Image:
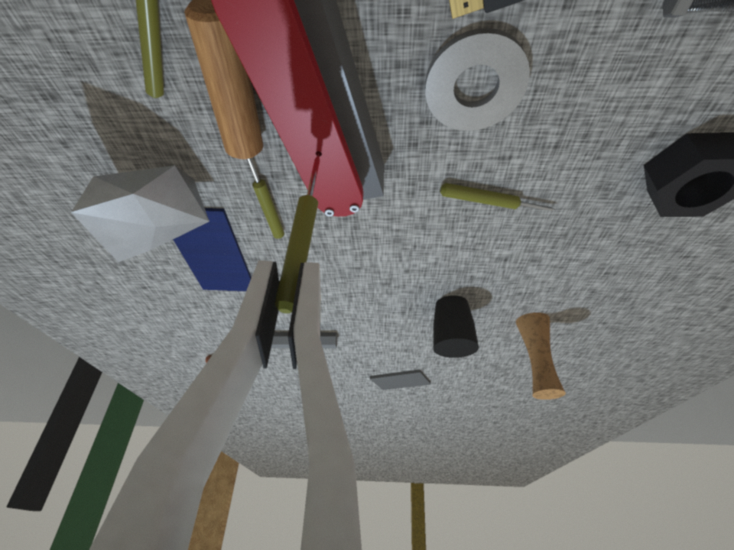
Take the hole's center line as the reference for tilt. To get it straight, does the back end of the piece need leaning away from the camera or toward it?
Toward the camera
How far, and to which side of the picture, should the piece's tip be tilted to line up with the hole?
2° to the left
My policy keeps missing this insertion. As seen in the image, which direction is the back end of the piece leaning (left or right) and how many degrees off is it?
Left, 2 degrees
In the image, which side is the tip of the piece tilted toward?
Right
